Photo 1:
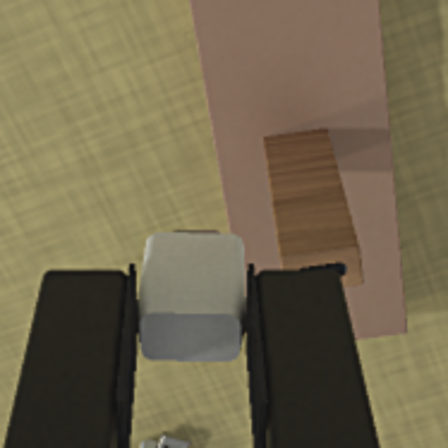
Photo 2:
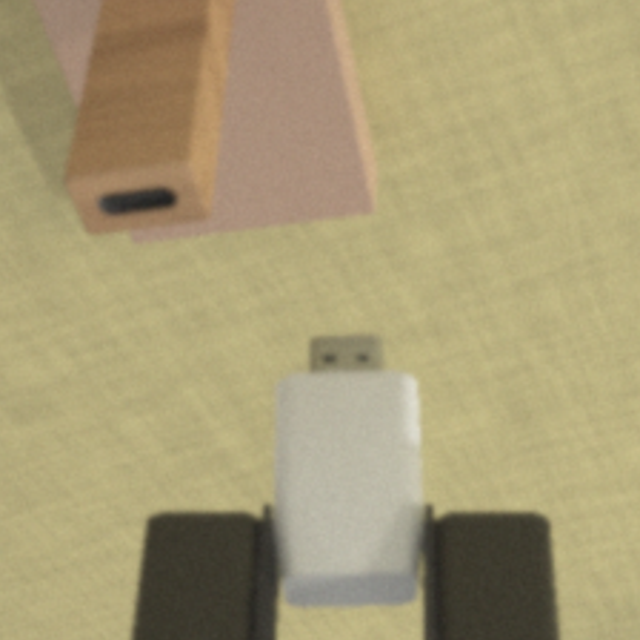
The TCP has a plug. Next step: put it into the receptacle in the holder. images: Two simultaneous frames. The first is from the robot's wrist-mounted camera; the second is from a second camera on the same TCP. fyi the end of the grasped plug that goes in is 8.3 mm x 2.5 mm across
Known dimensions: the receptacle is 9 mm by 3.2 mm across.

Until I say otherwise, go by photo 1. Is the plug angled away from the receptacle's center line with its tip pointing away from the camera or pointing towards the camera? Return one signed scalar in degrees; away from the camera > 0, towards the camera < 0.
+7

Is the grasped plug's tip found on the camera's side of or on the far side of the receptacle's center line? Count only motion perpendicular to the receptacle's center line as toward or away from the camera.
camera's side

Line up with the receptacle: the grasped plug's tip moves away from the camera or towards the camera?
away

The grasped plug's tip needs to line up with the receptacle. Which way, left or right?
right

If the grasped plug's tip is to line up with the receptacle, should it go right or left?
right

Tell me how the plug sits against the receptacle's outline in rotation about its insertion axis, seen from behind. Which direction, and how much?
Clockwise, 9 degrees

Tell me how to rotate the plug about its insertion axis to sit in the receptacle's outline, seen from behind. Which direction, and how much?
Counterclockwise, 9 degrees
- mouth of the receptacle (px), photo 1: (322, 272)
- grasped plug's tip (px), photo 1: (196, 235)
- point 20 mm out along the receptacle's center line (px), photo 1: (337, 345)
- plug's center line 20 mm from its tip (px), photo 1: (192, 296)
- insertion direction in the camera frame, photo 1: [0.00, -0.44, 0.90]
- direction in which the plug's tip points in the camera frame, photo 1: [0.03, -0.33, 0.94]
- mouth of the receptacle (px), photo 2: (137, 201)
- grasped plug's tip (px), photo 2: (346, 340)
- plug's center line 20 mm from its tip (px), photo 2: (348, 495)
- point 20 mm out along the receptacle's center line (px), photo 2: (115, 336)
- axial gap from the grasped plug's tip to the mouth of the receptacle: 8.2 mm
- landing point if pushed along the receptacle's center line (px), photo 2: (347, 288)
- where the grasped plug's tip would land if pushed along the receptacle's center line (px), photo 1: (195, 209)
